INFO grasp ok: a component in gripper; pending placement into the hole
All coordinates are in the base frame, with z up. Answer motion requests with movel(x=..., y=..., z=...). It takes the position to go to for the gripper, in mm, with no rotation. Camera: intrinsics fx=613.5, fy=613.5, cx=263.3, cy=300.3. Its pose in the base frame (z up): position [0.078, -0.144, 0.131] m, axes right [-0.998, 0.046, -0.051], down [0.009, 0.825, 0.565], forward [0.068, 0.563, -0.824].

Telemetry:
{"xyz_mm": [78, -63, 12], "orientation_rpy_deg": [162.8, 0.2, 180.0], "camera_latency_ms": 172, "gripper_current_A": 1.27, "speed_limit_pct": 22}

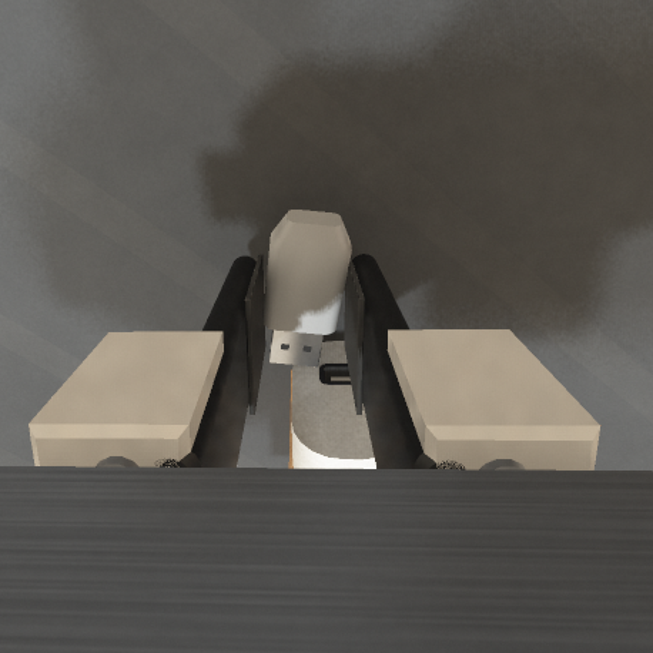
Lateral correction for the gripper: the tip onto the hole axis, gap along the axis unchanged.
movel(x=64, y=-63, z=15)
